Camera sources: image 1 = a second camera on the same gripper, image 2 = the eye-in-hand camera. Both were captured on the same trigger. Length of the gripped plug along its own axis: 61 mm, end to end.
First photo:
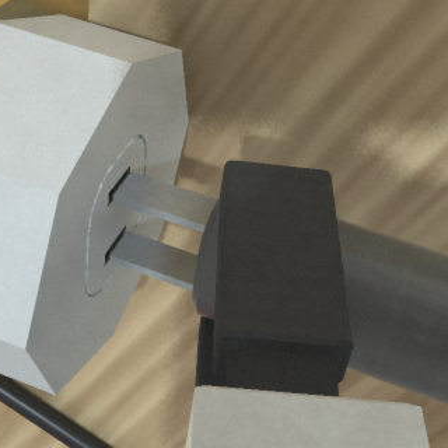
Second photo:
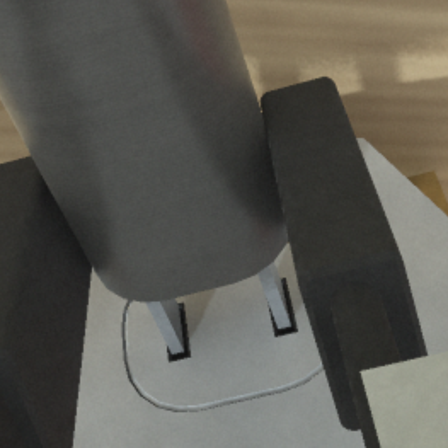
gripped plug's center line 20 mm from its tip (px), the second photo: (183, 214)
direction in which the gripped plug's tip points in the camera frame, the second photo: [0.30, 0.73, 0.61]
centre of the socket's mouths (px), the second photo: (228, 319)
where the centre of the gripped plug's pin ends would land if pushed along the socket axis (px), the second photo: (228, 319)

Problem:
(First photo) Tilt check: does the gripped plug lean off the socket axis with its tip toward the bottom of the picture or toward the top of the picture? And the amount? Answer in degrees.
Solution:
0°
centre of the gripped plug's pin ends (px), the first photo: (118, 216)
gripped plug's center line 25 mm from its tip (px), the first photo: (267, 267)
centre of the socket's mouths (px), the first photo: (117, 216)
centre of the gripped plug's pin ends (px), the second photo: (227, 318)
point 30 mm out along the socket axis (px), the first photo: (297, 277)
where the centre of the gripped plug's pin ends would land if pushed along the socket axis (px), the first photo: (117, 216)
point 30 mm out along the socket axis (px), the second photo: (157, 153)

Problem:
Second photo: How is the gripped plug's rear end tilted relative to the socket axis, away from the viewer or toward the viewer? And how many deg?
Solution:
0°

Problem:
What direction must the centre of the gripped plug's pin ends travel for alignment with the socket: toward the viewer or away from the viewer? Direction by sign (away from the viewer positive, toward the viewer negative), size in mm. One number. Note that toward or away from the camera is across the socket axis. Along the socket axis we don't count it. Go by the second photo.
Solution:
0.0

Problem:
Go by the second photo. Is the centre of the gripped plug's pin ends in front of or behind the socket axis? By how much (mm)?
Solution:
0.0 mm
